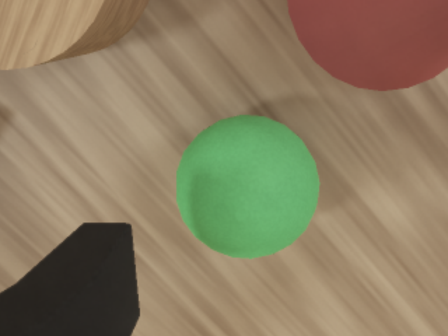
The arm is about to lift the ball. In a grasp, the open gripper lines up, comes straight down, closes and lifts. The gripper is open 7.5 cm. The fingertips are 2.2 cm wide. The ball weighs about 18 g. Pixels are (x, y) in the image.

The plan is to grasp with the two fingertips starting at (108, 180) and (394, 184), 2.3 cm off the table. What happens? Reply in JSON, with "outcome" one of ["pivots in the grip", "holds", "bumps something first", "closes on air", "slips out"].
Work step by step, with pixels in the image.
Way in: clear.
The fingers overlap it by 1.5 cm from their tips.
Width at the pads: 3.7 cm
Once gripped, the pads press on it about 10° from head-on.
Weight: about 18 g
Center of mass: (247, 186), 0.3 cm horizontally from the middle of where it's gripped
The pads can hold that.
Answer: {"outcome": "holds"}
